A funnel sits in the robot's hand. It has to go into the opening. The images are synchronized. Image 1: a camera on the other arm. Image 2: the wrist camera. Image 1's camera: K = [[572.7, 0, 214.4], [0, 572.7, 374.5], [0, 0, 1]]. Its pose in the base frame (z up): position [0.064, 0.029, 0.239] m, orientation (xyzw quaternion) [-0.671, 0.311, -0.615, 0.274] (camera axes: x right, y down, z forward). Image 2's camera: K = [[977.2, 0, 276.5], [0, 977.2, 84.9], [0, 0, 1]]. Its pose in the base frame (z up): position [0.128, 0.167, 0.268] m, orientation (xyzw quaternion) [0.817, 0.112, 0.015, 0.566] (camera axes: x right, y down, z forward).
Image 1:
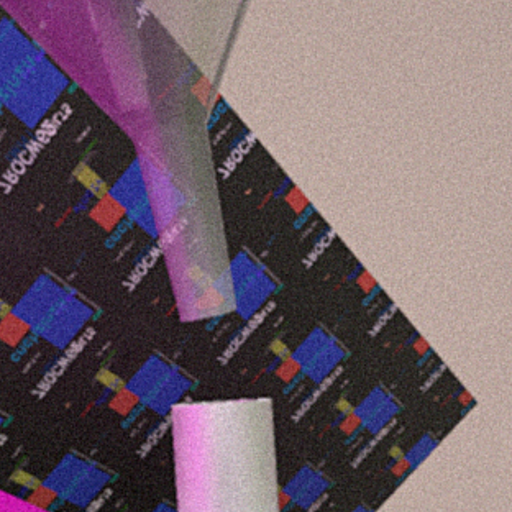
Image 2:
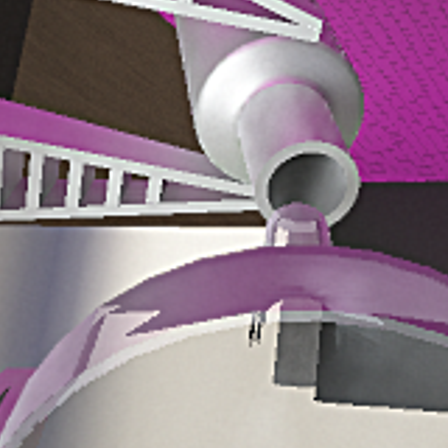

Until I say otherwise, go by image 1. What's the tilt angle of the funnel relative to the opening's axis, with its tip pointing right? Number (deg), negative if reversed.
8
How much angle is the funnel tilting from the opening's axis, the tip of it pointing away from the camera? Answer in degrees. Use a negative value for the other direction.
12
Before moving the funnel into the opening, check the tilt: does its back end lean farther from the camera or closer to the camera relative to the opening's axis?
Closer
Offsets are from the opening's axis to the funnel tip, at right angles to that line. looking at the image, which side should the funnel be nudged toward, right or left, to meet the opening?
right
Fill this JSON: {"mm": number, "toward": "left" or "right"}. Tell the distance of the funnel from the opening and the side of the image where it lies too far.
{"mm": 1.1, "toward": "left"}
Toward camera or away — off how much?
4.4 mm toward the camera.
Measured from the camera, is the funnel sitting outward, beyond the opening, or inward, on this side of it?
Inward
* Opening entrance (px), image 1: (221, 402)
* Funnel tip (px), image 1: (209, 314)
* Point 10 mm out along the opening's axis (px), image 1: (217, 342)
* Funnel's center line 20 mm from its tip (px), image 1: (181, 185)
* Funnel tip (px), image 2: (297, 232)
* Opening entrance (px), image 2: (307, 188)
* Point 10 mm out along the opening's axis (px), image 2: (320, 224)
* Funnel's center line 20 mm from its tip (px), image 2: (298, 302)
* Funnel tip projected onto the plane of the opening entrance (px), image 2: (280, 180)
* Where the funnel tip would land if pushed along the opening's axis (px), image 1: (214, 403)
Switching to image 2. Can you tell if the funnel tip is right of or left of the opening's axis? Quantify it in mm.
3.5 mm left
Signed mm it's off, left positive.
3.5 mm
